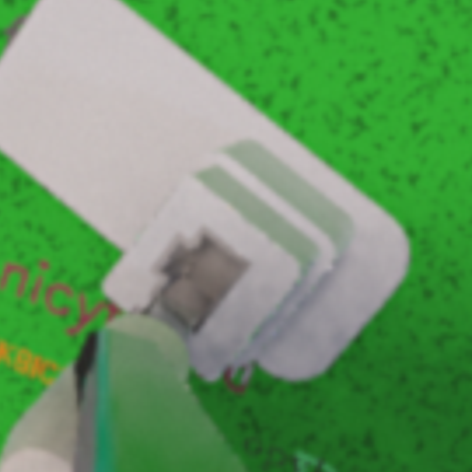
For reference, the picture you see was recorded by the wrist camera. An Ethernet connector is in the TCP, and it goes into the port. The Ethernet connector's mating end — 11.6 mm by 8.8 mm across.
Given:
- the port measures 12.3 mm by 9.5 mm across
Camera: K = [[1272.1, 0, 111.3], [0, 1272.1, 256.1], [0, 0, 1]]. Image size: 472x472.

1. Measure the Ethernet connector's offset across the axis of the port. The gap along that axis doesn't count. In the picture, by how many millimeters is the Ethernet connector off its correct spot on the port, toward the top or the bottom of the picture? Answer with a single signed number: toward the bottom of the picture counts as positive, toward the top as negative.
+7.2 mm

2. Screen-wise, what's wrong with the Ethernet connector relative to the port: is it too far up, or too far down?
It's too far down on the screen.

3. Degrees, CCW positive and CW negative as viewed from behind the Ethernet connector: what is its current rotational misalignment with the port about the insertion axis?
13°

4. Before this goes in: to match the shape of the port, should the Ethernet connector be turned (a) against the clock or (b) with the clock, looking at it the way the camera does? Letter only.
b

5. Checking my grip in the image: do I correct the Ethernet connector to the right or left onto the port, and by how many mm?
Right, 3.4 mm

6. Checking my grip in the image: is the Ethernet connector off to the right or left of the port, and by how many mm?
Left, 3.4 mm

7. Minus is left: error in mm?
-3.4 mm

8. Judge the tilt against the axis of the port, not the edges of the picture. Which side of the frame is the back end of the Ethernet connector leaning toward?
Right

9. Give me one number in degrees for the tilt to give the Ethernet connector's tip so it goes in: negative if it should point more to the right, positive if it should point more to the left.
-2°

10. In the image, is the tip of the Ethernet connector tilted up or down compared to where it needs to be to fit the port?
up

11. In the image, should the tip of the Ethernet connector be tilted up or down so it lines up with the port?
down

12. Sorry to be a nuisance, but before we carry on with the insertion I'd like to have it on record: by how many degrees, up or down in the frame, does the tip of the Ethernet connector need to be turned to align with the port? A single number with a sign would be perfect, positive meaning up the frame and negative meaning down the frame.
-6°
